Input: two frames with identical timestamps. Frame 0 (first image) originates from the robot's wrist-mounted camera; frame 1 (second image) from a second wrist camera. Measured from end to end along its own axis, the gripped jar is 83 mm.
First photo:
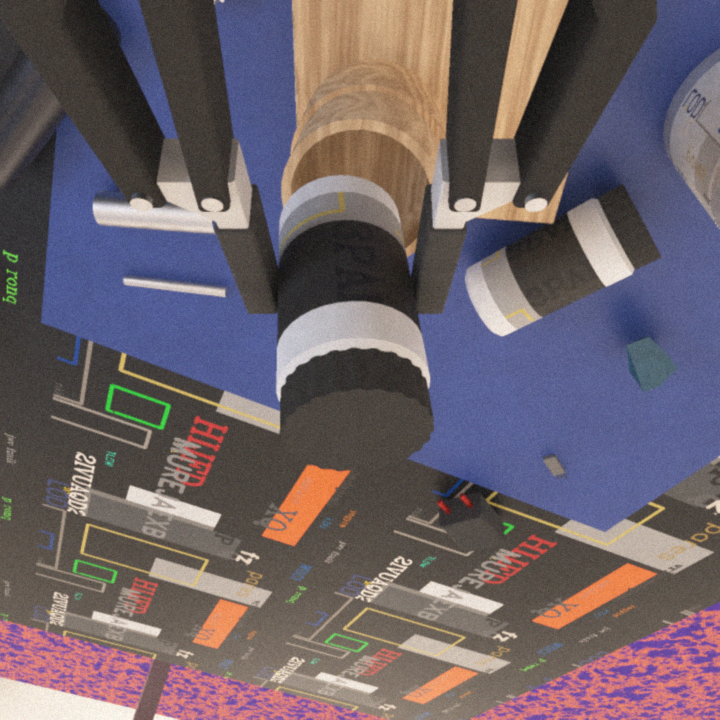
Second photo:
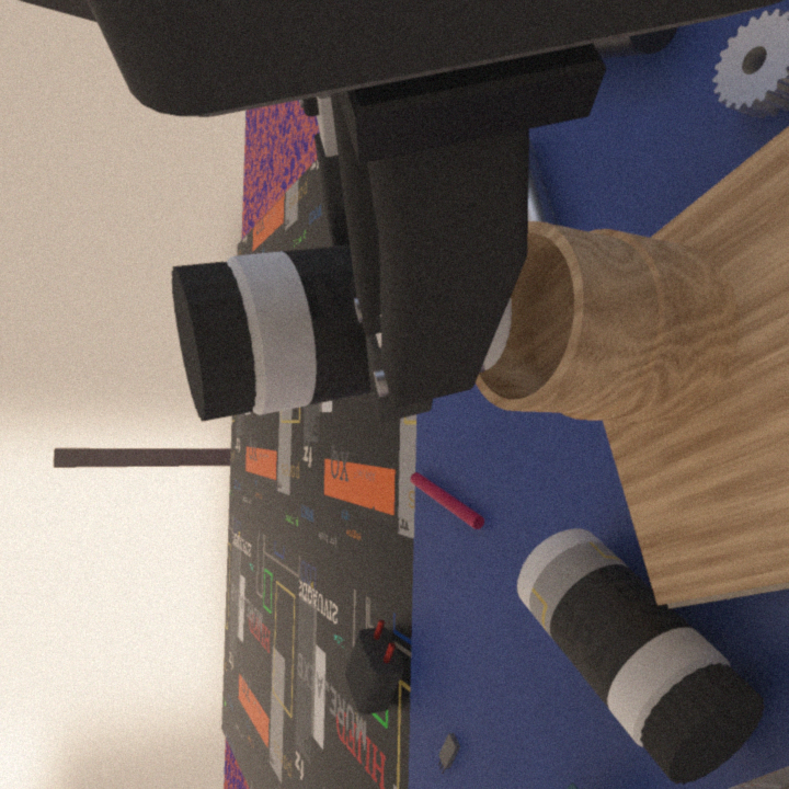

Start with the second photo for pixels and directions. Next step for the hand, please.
Tilt the gripped jar's rear end 13.3 degrees toward the top of the picture, pivoting on its leading end. Shift the gripped jar 6.6 mm toward the viewer. Then push it straight in.
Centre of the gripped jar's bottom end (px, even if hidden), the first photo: [339, 224]
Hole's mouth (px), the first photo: [360, 200]
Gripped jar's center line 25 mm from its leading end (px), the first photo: [343, 274]
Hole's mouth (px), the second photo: [516, 317]
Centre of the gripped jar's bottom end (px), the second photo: [475, 302]
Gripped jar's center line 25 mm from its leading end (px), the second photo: [399, 314]
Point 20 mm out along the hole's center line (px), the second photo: [458, 310]
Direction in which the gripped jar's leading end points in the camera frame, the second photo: [0.90, -0.18, 0.39]
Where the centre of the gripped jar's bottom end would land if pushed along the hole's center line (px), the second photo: [504, 306]
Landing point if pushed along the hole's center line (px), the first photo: [343, 209]
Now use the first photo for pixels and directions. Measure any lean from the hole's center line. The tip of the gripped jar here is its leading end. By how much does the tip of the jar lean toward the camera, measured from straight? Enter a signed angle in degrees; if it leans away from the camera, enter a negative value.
6.6°
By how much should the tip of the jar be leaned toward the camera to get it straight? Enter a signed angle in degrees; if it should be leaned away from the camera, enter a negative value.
-6.6°
